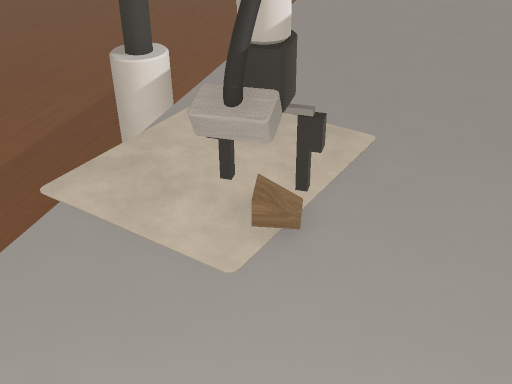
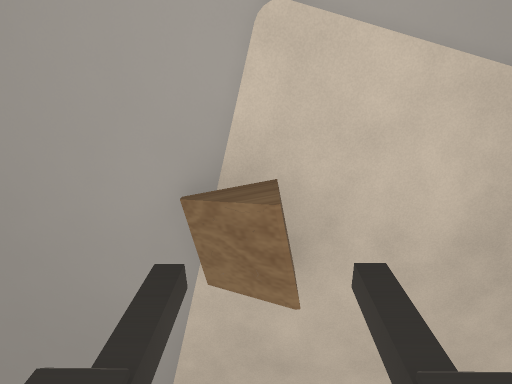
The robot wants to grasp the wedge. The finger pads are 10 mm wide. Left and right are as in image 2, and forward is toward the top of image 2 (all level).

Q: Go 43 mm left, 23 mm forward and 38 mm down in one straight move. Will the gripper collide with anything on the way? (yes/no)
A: yes
